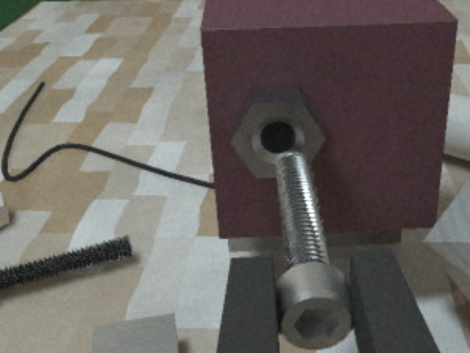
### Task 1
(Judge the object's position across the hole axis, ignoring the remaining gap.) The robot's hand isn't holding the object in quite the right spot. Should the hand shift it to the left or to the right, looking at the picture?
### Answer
It should shift it to the left.
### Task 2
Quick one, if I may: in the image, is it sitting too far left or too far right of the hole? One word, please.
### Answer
right
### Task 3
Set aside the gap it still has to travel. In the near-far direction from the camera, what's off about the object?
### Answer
It's too far from the camera.
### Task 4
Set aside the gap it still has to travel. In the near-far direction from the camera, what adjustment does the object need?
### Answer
Move it nearer the camera.
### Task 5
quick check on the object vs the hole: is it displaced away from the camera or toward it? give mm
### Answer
away from the camera, 2 mm
